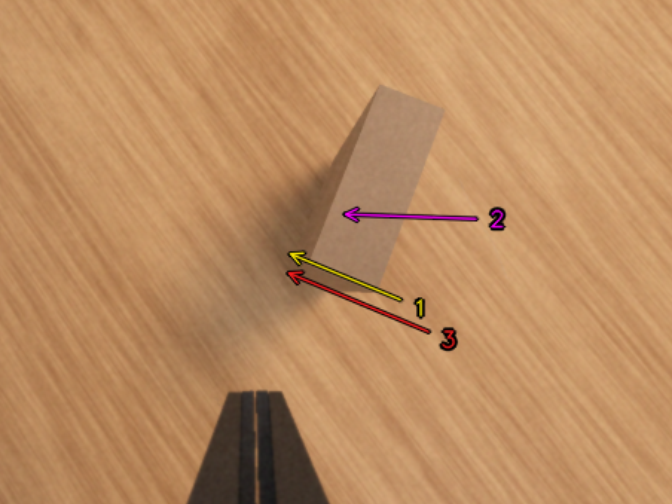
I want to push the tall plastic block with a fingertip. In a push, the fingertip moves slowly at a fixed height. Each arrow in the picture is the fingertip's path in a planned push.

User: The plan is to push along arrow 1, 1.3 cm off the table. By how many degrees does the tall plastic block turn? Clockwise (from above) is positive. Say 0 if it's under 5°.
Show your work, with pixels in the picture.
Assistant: The push goes from (400, 299) to (290, 254).
In the picture, it goes mostly left.
The center of mass is at (349, 209). Projected to the push's height, it's at (334, 221).
The push's line passes below the center of mass.
Pushing left, below the center of mass, turns it clockwise.
Answer: 44
